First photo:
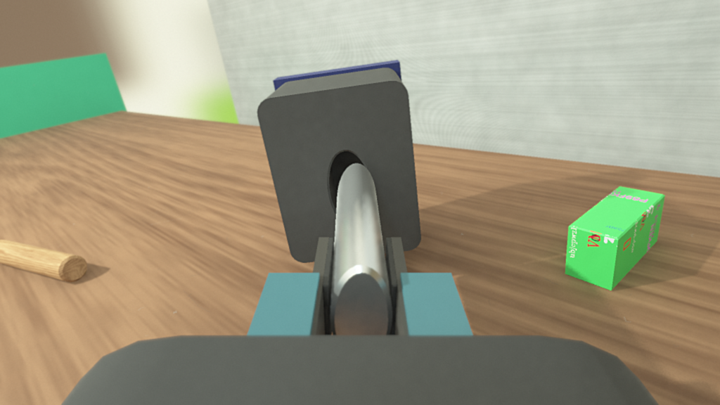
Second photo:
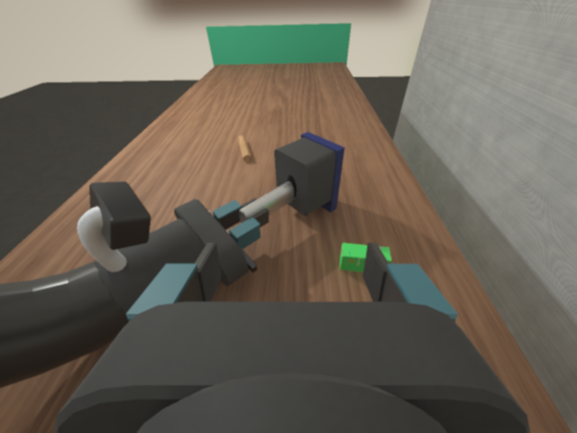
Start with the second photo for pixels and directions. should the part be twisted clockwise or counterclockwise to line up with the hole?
counterclockwise

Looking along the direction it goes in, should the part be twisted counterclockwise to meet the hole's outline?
Yes.

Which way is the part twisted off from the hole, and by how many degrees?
Clockwise, 8°

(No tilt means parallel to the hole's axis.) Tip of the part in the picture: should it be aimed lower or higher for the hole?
lower

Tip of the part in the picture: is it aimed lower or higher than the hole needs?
higher

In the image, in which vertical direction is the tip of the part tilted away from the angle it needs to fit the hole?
Up

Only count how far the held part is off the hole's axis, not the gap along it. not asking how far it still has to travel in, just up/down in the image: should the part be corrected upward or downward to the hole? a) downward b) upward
b

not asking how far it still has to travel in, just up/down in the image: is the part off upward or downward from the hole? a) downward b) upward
a

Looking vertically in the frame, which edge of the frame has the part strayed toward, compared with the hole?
The bottom edge
